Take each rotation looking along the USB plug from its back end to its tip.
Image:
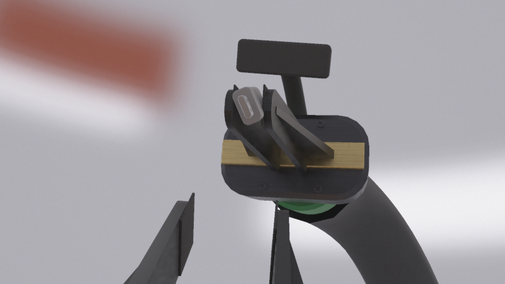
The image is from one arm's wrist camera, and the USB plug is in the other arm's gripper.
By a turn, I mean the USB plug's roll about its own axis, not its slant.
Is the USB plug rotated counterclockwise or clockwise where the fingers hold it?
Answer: clockwise

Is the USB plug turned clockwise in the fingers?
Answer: yes
